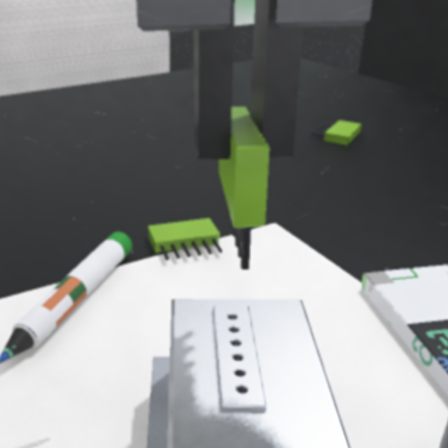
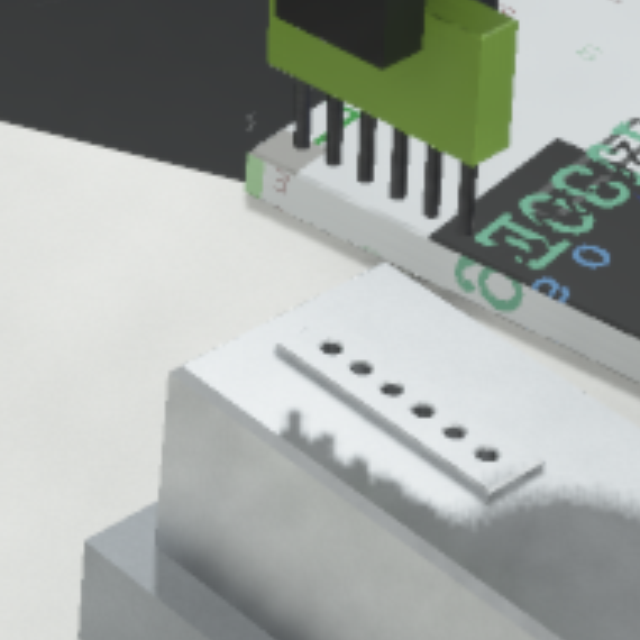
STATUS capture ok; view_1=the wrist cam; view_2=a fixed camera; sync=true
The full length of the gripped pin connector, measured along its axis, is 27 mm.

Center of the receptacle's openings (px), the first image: [236, 349]
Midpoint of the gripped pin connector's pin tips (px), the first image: [237, 240]
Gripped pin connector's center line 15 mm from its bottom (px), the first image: [239, 179]
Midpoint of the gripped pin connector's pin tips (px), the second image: [381, 187]
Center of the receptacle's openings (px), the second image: [407, 399]
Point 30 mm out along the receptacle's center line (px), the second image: [434, 187]
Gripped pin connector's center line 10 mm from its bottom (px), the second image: [385, 112]
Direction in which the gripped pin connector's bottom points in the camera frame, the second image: [-0.03, 0.89, 0.46]
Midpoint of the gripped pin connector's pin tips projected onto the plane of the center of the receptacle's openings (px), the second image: [360, 370]
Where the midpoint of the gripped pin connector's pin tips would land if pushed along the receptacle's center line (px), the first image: [232, 329]

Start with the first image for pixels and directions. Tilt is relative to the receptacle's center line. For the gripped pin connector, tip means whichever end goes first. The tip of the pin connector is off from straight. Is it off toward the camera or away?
toward

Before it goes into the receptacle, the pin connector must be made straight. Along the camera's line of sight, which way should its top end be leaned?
Toward the camera

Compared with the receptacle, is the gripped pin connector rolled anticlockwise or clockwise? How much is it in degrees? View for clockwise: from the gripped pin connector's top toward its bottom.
1.5° anticlockwise

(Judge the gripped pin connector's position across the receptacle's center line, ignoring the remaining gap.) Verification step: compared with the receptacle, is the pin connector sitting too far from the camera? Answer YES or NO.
YES

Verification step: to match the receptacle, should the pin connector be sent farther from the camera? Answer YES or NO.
NO
